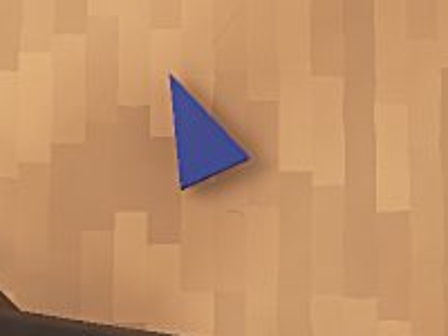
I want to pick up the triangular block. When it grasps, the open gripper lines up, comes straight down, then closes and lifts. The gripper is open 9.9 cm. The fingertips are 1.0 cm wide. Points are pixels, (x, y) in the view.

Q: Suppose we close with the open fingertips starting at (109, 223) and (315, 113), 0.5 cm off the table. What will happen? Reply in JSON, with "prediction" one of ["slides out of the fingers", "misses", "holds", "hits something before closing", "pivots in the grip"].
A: {"prediction": "holds"}
